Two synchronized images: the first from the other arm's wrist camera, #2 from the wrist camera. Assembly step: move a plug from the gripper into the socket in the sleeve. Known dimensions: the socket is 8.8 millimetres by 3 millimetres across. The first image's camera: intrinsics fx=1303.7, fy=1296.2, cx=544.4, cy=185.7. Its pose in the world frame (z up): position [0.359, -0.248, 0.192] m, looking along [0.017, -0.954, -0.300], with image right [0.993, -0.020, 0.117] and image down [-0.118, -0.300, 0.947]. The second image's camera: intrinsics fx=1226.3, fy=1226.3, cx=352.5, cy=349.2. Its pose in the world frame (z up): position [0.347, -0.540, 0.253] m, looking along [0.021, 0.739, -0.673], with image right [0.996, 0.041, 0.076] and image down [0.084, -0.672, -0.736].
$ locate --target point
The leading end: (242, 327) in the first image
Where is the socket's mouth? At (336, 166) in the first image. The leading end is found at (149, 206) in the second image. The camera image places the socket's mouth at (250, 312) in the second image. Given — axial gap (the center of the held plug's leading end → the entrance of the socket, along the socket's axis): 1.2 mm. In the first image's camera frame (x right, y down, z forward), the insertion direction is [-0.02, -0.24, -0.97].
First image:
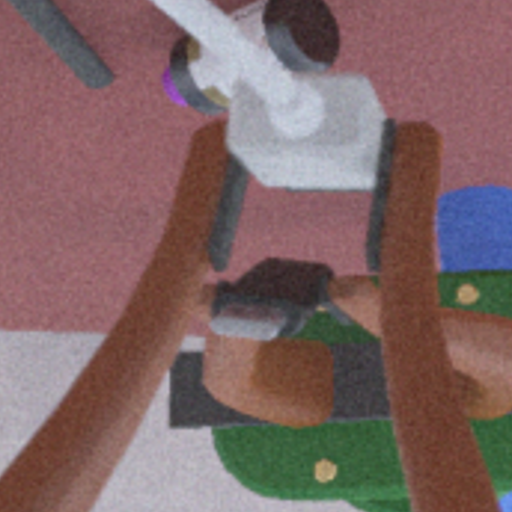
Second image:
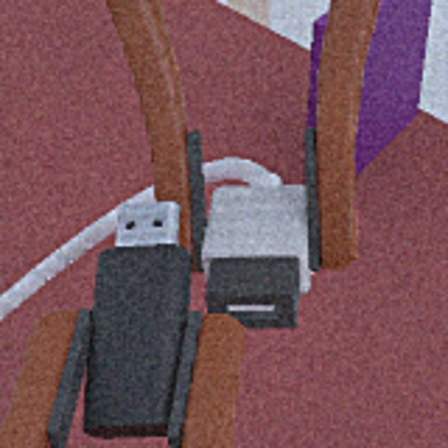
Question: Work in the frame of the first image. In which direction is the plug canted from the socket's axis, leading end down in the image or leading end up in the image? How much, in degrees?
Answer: Down, 22°

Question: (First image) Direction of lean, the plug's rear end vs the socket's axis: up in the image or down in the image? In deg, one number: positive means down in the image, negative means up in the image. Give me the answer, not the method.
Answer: -22

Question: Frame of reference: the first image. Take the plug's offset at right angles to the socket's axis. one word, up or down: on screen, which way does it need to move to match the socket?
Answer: up

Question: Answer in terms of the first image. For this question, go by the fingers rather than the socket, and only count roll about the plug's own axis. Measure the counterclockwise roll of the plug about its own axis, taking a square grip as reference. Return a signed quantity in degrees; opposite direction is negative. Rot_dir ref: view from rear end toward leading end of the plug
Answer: 9

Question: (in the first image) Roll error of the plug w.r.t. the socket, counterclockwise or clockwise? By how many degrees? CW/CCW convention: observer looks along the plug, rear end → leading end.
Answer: Counterclockwise, 6°

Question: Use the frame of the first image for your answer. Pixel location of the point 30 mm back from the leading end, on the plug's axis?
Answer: (294, 278)

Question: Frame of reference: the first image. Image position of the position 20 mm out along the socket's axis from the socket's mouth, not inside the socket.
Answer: (361, 202)

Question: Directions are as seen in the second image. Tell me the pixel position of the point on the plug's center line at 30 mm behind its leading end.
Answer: (131, 421)

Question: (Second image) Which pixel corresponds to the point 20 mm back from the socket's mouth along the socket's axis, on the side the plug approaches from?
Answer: (237, 416)

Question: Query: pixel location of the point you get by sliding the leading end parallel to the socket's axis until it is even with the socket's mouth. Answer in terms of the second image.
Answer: (150, 200)

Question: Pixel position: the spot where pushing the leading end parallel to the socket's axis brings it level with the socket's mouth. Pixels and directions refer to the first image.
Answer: (240, 326)
